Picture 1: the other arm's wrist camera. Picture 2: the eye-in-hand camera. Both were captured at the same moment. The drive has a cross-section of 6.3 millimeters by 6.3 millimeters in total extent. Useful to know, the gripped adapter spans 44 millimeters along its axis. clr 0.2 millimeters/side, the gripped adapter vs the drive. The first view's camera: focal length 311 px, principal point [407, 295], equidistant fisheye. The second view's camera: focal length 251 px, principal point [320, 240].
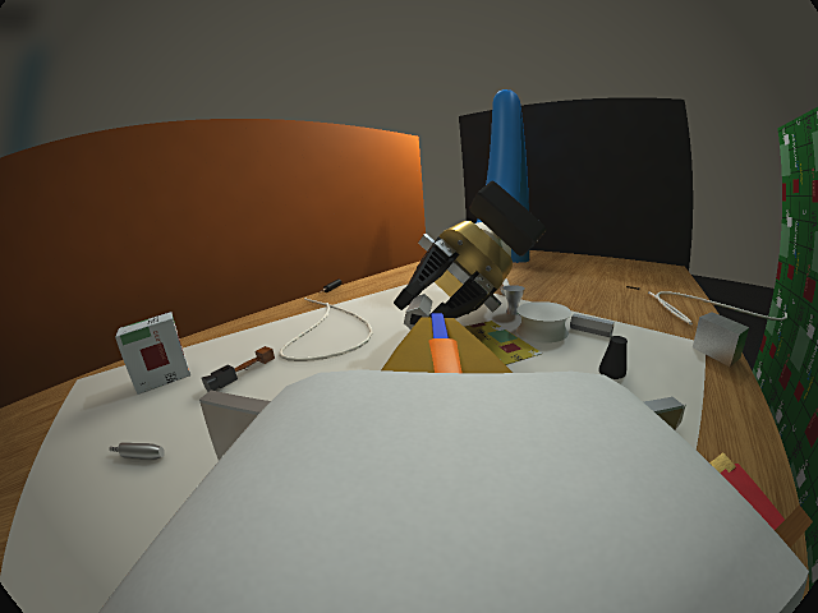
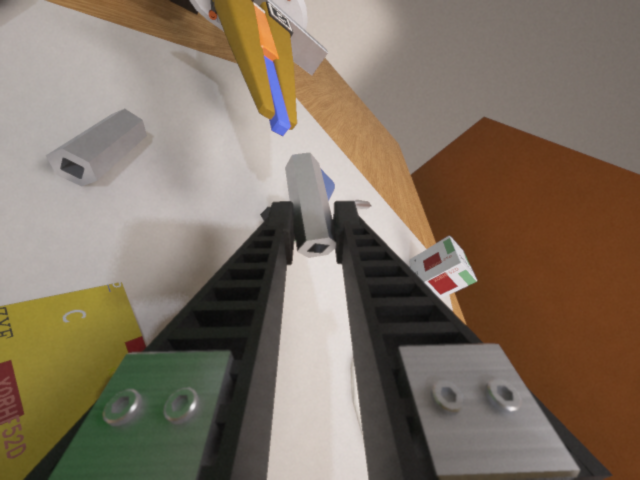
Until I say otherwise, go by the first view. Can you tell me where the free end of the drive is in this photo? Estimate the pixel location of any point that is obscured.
[436, 318]
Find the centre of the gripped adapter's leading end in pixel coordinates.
[415, 320]
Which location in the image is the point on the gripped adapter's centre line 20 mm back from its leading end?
[419, 311]
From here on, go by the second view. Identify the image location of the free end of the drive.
[281, 130]
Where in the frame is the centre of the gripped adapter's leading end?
[302, 164]
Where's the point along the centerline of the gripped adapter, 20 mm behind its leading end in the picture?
[308, 199]
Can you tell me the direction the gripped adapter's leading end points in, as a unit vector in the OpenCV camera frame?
[-0.17, -0.86, 0.49]
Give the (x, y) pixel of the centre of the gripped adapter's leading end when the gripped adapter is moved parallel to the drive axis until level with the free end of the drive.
[297, 147]
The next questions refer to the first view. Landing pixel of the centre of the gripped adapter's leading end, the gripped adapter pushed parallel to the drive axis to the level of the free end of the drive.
[415, 325]
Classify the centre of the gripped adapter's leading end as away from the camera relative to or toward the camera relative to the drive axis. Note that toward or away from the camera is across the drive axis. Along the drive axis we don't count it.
Away
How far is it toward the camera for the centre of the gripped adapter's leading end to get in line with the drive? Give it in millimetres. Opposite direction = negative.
+3.7
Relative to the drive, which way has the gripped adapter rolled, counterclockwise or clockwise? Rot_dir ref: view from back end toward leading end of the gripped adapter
Counterclockwise
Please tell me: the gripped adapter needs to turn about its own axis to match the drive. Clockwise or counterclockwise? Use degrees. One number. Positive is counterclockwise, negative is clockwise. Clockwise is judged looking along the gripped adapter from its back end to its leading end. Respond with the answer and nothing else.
-11
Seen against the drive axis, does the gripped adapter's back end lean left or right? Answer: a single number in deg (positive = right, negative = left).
+5
